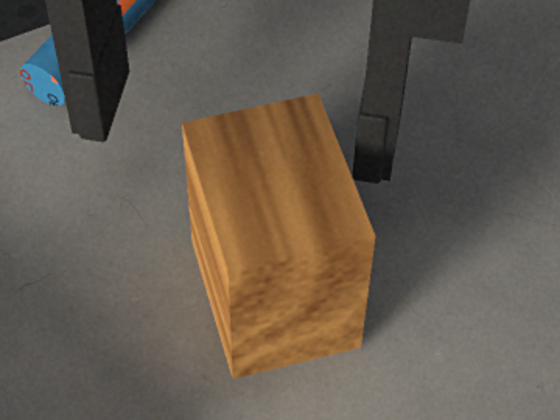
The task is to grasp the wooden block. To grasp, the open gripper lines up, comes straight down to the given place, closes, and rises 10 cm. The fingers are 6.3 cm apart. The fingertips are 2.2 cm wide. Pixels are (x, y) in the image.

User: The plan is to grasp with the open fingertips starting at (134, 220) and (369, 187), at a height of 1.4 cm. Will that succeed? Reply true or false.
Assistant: true
